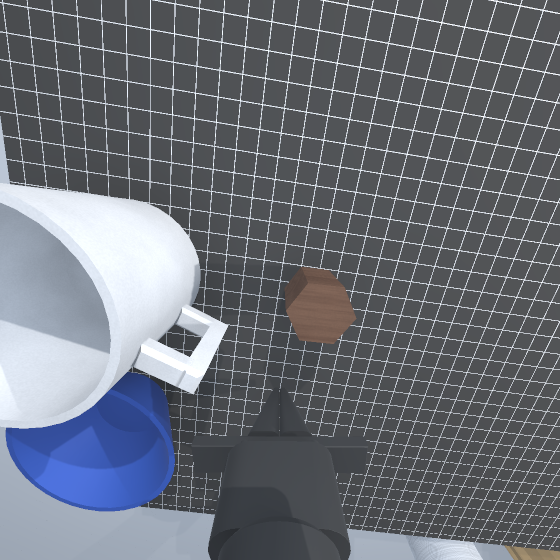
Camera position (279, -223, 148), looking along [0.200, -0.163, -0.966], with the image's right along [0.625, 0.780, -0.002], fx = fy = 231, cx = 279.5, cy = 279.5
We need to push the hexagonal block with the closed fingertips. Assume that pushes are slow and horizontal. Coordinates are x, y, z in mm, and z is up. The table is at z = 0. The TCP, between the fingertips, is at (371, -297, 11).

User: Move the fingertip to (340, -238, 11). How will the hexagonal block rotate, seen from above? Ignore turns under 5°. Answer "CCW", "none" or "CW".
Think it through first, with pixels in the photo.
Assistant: The push goes from (279, 391) to (322, 310).
In the photo, it goes mostly up.
The center of mass is at (315, 301). Projected to the push's height, it's at (313, 296).
The push's line passes right of the center of mass.
Pushing up, right of the center of mass, turns it counterclockwise.
Answer: CCW

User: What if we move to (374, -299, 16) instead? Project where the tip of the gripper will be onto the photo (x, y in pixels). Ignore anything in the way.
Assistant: (281, 401)

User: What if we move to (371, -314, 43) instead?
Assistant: (258, 445)
